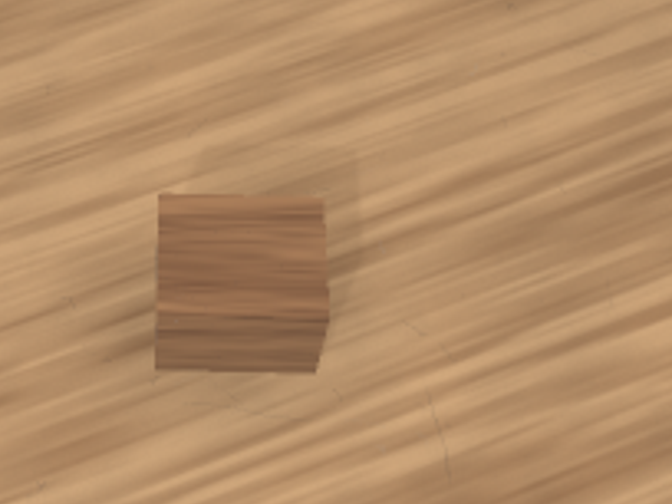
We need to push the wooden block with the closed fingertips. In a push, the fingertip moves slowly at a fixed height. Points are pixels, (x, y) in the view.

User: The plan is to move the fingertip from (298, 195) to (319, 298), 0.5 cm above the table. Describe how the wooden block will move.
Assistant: It slides, and turns clockwise by about 45° (seen from above).
